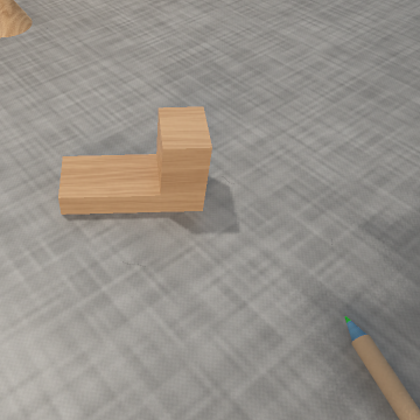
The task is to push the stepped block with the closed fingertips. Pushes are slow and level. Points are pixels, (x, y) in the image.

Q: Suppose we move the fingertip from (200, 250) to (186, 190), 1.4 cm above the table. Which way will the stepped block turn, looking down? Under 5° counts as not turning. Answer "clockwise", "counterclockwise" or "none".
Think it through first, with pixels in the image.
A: In the image, it goes mostly up.
The center of mass is at (152, 169). Projected to the push's height, it's at (151, 173).
The push's line passes right of the center of mass.
Pushing up, right of the center of mass, turns it counterclockwise.
Answer: counterclockwise
